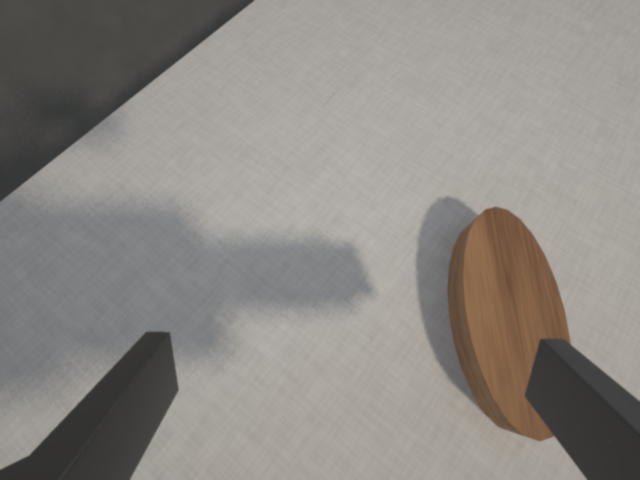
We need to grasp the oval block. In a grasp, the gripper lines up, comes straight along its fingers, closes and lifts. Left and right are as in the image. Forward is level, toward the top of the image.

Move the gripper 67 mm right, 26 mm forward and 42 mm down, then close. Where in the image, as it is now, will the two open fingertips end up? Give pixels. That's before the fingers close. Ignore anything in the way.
(378, 300) and (614, 304)

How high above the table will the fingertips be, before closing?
16 mm

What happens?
It's held firmly, and lifts cleanly.
